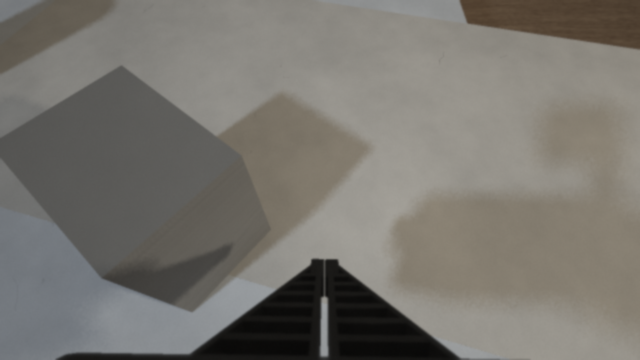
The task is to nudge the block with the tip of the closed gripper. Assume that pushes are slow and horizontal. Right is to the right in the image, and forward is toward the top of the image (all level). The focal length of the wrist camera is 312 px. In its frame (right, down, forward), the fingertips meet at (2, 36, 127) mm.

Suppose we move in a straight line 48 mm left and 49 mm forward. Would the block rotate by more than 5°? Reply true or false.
true

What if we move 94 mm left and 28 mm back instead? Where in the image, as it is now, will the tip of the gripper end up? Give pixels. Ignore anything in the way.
(66, 346)

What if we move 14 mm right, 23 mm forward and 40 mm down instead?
(348, 245)
